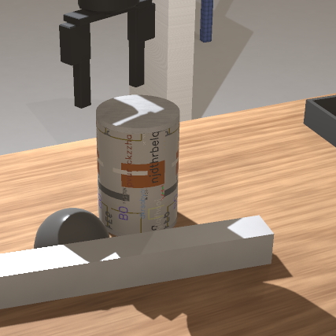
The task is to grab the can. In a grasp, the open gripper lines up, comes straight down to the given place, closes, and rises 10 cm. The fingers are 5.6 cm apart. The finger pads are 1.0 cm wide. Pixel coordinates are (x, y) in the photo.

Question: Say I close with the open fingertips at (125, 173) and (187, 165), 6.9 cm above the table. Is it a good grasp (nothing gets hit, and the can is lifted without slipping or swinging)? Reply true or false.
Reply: false
